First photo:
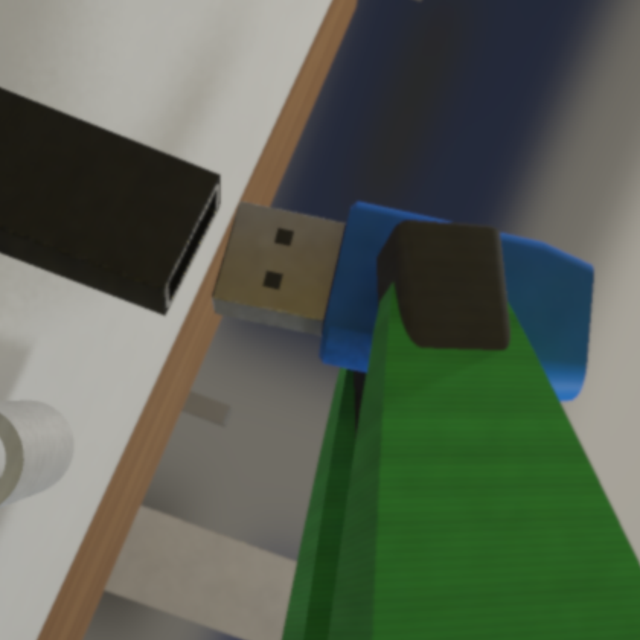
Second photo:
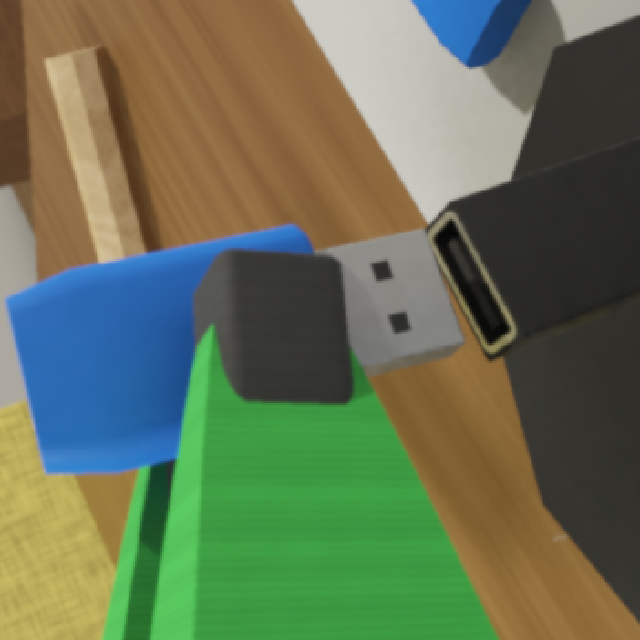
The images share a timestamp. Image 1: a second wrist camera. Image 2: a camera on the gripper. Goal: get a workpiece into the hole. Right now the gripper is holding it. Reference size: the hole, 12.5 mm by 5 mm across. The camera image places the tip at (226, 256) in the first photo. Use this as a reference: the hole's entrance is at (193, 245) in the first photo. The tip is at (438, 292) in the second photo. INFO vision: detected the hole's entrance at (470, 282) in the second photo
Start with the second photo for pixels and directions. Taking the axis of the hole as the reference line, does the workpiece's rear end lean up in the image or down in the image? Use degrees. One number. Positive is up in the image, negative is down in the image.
7.2
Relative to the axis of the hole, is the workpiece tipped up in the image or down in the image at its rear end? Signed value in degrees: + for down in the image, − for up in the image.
-7.2
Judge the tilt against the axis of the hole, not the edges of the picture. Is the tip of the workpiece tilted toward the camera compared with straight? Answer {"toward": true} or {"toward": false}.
{"toward": true}
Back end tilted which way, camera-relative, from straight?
Away from the camera.
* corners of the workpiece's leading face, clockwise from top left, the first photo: (239, 199), (241, 219), (213, 314), (210, 297)
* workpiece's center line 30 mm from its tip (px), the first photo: (495, 313)
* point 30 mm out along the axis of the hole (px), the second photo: (193, 385)
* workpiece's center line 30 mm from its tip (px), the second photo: (134, 360)
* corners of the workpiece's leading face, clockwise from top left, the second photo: (425, 227), (467, 343), (450, 357), (410, 246)
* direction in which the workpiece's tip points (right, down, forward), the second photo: [0.95, -0.22, 0.22]
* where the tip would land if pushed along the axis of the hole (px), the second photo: (469, 281)
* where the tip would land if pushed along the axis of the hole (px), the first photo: (193, 243)
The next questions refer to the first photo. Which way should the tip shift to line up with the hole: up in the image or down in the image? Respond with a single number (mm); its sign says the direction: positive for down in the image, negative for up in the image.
0
